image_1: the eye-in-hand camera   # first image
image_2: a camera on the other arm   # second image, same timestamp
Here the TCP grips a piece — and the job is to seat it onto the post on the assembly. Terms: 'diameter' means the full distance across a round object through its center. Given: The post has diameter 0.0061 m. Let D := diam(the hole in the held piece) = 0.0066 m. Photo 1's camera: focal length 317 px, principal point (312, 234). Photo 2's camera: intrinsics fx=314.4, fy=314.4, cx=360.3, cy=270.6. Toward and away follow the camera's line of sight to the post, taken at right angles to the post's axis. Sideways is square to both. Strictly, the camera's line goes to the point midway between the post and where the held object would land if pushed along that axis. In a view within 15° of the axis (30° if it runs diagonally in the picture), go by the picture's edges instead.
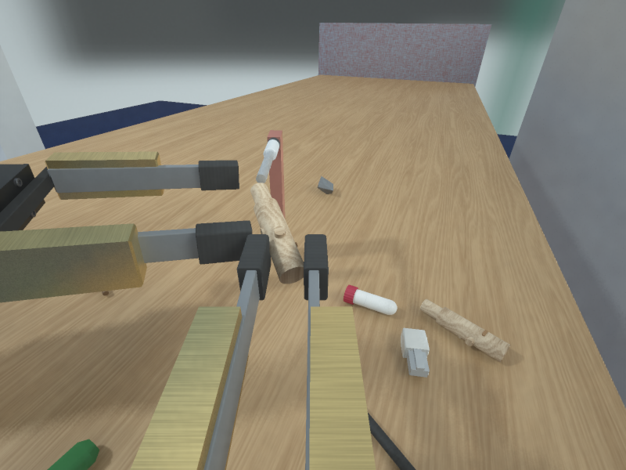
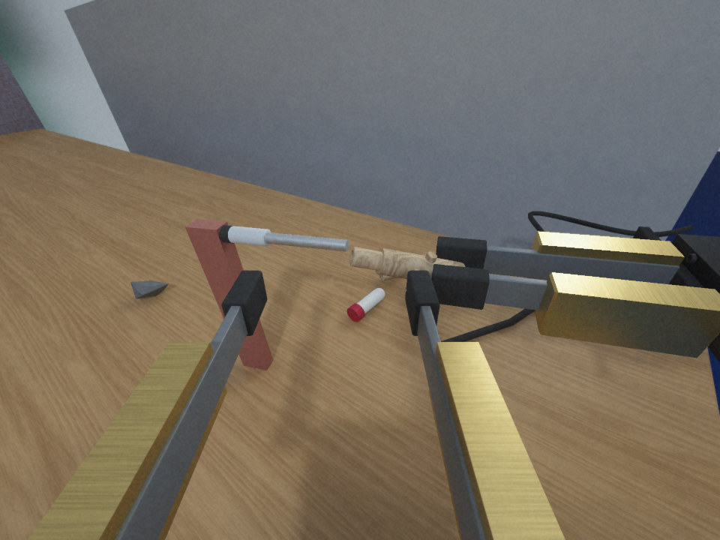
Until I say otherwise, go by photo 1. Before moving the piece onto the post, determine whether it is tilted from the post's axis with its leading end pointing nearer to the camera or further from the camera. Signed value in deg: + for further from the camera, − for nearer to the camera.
-11
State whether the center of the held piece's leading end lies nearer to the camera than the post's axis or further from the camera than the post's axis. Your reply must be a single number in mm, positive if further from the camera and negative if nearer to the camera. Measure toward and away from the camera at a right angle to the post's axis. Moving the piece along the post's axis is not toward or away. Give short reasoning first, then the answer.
Photo 1: leading end at (258, 189), post at (261, 179)
Photo 2: leading end at (351, 256), post at (347, 245)
Let g be the gap along the axis, d the offset away from photo 1's camera, and s the offset to the right in photo 1
s ≈ 0.7 mm
In photo 1 it looks 5.9 mm out along the axis: 0.4 g + 0.91 d = 5.9
In photo 2 it looks 2.8 mm out along the axis: 0.95 g + 0.05 d + 0.29 s = 2.8
Solving: g = 2.4 mm, d = 5.4 mm
So: 5.4
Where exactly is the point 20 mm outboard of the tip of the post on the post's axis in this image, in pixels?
(255, 193)
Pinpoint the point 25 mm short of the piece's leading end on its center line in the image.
(270, 219)
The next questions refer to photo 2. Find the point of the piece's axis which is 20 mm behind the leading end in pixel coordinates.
(387, 262)
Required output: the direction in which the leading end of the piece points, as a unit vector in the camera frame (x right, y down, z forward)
[-0.95, -0.15, -0.26]
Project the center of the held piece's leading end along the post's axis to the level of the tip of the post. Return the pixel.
(347, 255)
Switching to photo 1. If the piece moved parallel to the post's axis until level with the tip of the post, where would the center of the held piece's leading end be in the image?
(259, 187)
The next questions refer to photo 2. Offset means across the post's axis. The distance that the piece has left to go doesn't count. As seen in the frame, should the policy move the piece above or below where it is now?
Above
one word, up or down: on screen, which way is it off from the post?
down
